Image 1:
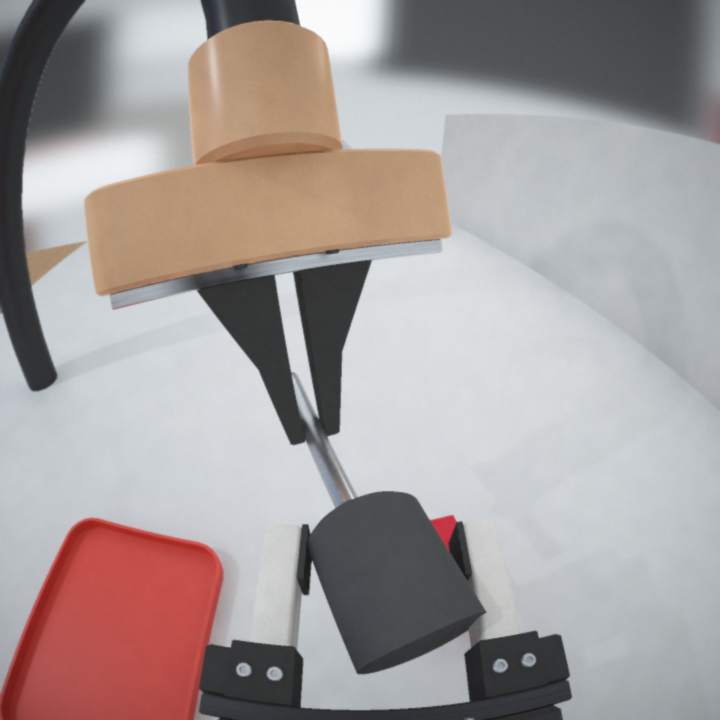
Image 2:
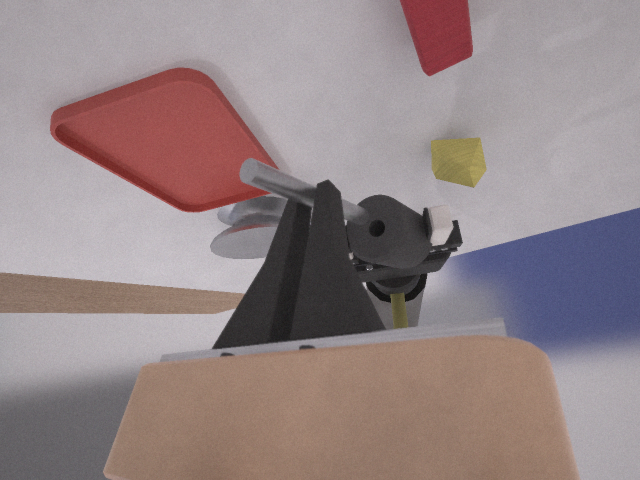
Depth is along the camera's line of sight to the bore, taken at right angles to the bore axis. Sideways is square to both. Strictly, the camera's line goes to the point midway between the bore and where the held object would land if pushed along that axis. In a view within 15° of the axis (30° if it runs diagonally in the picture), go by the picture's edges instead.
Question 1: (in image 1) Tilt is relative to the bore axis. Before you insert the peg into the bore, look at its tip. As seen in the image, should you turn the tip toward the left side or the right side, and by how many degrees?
The left side, 2 degrees
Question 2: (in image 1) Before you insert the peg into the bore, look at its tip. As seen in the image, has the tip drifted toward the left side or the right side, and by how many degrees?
The right side, 2 degrees
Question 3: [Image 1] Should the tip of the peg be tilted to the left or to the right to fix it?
The tip should be tilted to the left.
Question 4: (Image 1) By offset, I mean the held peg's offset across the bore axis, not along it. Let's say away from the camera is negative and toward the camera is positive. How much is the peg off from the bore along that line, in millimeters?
-4.8 mm
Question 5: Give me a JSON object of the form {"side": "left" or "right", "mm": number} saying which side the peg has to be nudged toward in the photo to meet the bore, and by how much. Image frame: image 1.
{"side": "right", "mm": 4.0}
